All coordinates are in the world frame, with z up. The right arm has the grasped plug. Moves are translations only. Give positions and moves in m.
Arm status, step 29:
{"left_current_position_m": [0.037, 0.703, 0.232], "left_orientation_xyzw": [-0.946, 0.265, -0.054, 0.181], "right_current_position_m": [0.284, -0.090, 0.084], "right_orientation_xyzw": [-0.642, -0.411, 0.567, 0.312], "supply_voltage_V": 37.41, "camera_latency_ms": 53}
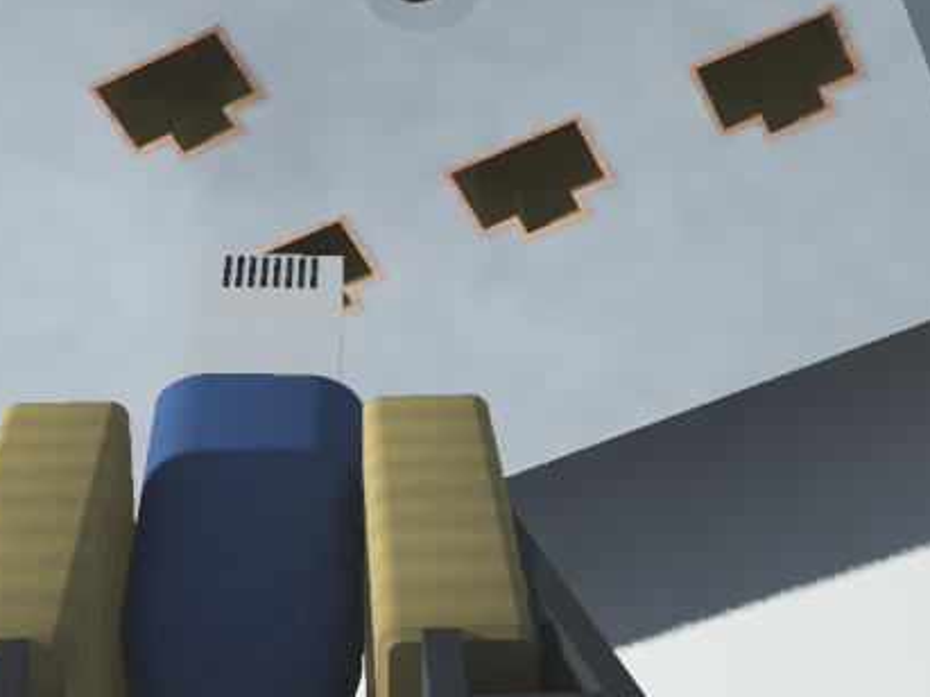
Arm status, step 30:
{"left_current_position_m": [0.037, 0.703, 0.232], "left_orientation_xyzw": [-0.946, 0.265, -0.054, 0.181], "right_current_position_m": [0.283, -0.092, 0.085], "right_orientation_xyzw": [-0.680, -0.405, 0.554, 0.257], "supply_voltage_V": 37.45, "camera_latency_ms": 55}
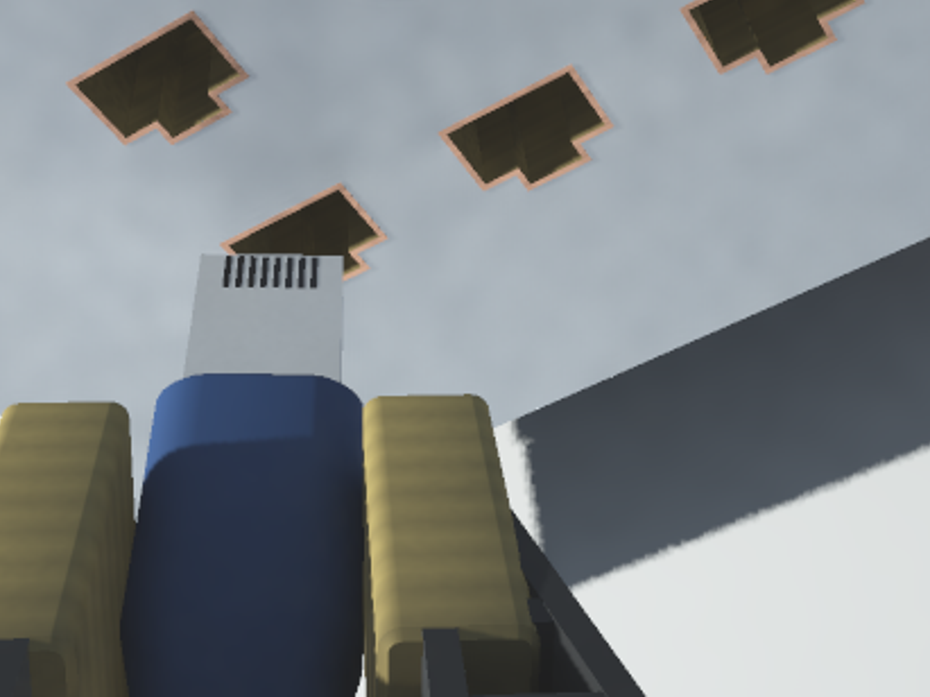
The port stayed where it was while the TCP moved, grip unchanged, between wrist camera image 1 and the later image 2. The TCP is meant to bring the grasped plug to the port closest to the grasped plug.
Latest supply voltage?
37.45 V
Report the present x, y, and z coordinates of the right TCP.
[0.283, -0.092, 0.085]
